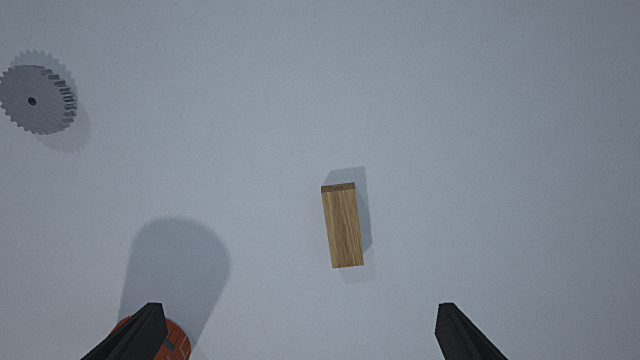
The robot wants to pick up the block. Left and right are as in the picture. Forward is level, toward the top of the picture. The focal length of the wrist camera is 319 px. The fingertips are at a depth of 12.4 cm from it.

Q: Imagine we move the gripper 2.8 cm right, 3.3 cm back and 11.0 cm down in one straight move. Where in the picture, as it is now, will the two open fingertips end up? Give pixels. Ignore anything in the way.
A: (278, 242) and (419, 242)

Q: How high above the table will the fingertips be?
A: 2.4 cm

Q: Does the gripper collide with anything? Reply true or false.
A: false

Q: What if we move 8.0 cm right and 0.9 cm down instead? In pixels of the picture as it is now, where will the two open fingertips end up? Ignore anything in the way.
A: (368, 304) and (627, 304)

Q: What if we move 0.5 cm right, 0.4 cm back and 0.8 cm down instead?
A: (189, 310) and (441, 310)

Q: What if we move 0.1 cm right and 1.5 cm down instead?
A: (183, 291) and (426, 291)
